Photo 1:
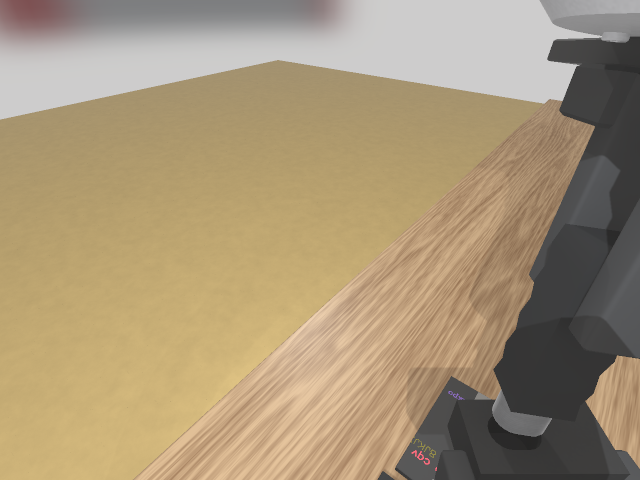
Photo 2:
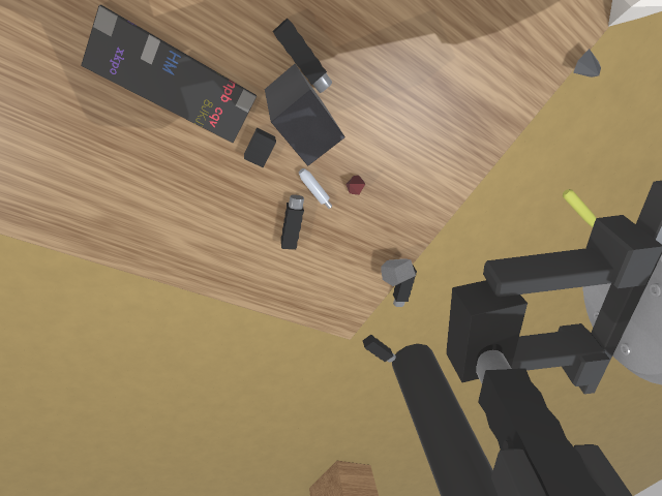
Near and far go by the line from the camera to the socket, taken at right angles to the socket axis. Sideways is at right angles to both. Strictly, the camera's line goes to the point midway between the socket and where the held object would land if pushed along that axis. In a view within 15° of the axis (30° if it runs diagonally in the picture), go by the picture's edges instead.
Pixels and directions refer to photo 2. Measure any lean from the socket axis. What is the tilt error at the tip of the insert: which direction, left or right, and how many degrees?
Right, 4°
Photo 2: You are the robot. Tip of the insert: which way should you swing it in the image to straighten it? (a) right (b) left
b
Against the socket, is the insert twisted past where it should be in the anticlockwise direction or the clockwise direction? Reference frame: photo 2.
clockwise
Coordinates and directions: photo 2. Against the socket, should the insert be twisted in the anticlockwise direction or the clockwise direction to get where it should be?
anticlockwise
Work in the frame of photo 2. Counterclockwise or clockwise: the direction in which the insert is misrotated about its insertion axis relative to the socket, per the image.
clockwise
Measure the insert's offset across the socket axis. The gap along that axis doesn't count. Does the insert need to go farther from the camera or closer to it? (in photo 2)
Farther from the camera, by 1.3 mm.
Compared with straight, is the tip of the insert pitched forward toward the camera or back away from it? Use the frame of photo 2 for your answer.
The tip is pitched back away from the camera.
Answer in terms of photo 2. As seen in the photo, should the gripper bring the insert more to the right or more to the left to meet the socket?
It should bring it more to the right.
